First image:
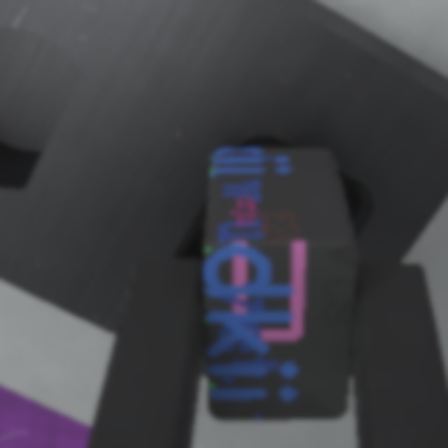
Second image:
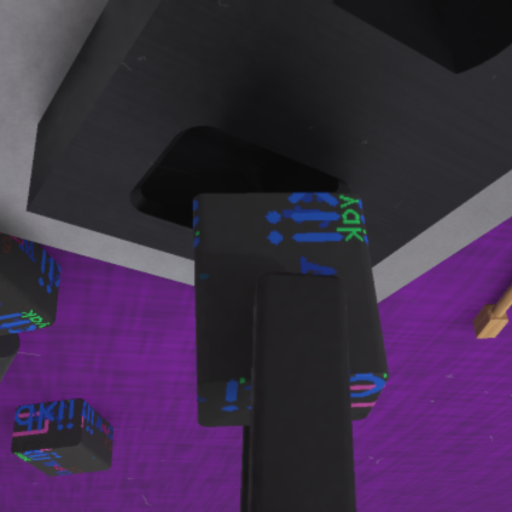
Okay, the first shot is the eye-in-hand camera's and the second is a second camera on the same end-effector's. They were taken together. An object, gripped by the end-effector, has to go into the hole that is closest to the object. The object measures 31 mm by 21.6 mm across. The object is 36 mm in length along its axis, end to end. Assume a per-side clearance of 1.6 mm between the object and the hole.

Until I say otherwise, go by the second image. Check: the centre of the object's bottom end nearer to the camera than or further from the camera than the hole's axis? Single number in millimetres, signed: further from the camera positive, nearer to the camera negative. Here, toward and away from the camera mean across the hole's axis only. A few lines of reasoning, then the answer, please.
The second image: leading end at (273, 225), hole at (241, 196)
The first image: leading end at (272, 228), hole at (267, 241)
Let g be the gap along the axis, d the offset away from the second image's camera, and s the offset to the right in the second image
s ≈ 6.1 mm
In the second image it looks 5.8 mm out along the axis: 0.8 g + 0.61 d - 0.02 s = 5.8
In the first image it looks 0.9 mm across the axis (right is positive): 1.0 d - 0.05 s = 0.9
Solving: g = 6.5 mm, d = 1.2 mm
So: 1.2
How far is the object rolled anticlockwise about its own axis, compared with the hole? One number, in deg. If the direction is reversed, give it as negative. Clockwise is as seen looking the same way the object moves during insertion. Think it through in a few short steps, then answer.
Across its leading end, its midline runs from (193, 226) to (352, 225)
Matched to the hole, that would run from (204, 202) to (335, 246)
So it's rolled about 30° anticlockwise
So: 30
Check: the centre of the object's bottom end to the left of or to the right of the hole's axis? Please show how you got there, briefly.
Leading end at (273, 225), hole at (241, 196)
Gap along the axis ≈ 6.5 mm
Pushed straight in, it lands at (271, 198)
Its miss has a component of 30.7 px to the right
Scale that way ≈ 5.06 px/mm
Offset = 30.7 / 5.06 = 6.1 mm
So: Right
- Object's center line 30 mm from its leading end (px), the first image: (278, 315)
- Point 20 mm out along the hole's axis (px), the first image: (270, 296)
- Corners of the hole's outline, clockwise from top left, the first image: (255, 138), (371, 200), (278, 334), (168, 281)
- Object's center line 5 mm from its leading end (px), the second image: (275, 247)
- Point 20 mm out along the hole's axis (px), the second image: (245, 284)
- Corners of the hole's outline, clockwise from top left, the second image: (195, 128), (348, 190), (276, 250), (133, 203)
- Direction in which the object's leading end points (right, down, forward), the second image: [-0.08, -0.87, 0.49]
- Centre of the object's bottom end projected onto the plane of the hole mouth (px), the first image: (271, 212)
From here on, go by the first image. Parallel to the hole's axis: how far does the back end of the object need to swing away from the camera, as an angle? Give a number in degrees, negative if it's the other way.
1
